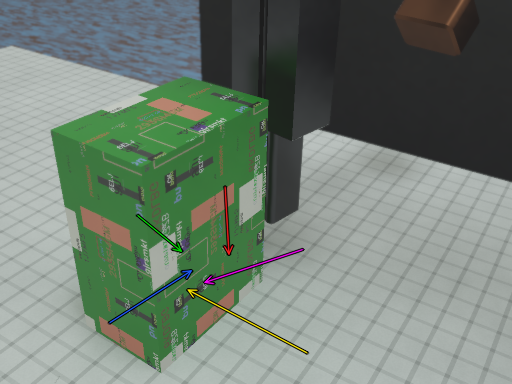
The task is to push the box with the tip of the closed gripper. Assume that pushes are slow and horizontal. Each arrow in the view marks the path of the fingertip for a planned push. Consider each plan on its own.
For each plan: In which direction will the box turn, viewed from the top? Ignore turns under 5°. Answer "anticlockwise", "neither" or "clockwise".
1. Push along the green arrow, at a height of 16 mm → clockwise
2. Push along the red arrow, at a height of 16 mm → clockwise
